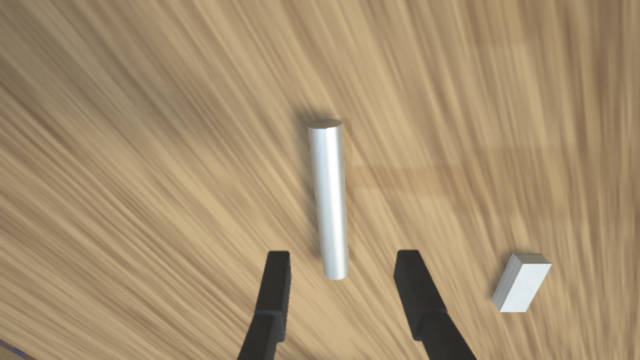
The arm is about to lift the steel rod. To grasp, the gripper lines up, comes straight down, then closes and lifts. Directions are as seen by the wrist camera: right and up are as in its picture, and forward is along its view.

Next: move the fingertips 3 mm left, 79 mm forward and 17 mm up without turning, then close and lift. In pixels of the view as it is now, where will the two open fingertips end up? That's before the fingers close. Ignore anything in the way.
(298, 205) and (359, 205)

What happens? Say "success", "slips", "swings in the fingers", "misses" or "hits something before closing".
success

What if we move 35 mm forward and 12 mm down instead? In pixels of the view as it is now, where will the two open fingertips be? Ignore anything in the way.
(297, 267) and (376, 266)

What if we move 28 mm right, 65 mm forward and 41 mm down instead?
(344, 295) and (410, 295)
